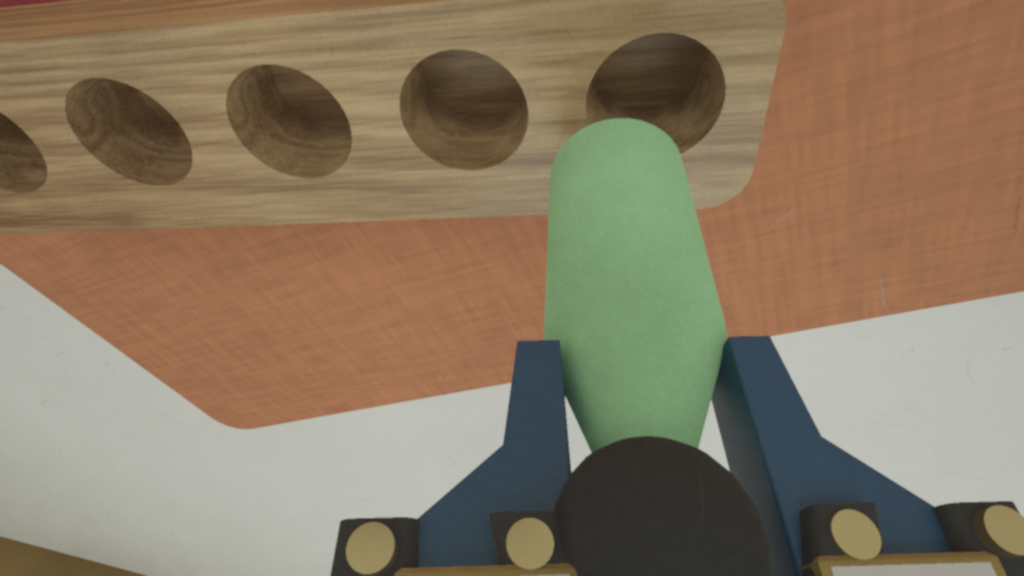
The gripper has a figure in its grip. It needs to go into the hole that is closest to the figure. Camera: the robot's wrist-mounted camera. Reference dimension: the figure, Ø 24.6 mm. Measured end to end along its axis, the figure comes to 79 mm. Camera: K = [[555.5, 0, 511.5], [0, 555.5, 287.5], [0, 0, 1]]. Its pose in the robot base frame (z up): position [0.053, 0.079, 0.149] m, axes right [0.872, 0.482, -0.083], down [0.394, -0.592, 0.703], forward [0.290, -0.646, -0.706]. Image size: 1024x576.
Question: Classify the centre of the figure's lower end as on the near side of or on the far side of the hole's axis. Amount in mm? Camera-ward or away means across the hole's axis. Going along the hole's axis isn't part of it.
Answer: 7 mm to the far side
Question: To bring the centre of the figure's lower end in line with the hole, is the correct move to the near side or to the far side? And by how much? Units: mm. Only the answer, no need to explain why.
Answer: 7 mm to the near side
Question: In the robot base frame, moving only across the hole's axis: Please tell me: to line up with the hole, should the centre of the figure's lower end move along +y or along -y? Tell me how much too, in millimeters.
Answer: 12 mm +y
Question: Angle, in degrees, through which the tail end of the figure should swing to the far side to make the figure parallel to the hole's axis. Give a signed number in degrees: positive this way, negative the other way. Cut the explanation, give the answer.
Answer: 0
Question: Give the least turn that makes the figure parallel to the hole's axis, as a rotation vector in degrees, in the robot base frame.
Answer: [0, -1, 0]
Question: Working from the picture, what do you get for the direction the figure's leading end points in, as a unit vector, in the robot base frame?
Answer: [-0.01, 0.00, -1.00]
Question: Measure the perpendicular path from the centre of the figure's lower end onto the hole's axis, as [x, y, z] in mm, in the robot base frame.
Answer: [1.3, 11.6, 0.0]
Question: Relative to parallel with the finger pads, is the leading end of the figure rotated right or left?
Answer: right
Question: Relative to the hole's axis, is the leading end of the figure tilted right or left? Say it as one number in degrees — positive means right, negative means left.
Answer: -1
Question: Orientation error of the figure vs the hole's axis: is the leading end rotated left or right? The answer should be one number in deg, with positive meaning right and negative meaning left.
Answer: -1
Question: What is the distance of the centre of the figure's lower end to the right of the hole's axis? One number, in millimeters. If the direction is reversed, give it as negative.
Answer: -9
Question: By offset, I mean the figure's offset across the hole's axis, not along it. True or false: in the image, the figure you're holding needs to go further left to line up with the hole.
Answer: False
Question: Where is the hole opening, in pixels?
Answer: (654, 102)
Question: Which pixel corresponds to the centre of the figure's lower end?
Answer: (615, 176)
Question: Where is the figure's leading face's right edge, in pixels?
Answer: (679, 164)
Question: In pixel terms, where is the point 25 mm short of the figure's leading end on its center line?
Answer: (624, 266)
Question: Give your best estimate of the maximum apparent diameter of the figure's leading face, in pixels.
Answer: 127
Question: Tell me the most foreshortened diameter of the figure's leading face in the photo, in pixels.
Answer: 105
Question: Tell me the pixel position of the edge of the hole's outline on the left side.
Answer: (586, 117)
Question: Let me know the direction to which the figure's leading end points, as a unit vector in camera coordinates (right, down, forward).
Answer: [0.07, -0.71, 0.70]
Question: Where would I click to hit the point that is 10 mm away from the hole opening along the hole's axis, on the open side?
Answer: (659, 129)
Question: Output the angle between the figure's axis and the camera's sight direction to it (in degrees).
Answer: 34
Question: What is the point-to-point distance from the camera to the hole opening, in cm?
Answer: 11.5 cm
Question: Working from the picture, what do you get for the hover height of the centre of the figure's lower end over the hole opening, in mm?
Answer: 11
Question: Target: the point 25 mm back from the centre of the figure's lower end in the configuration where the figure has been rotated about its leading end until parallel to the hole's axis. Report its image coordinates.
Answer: (622, 265)
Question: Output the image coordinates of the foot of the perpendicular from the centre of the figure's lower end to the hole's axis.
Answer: (660, 132)
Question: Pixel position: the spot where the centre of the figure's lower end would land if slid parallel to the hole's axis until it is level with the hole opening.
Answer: (612, 145)
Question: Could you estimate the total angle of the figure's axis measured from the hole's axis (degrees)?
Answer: 1
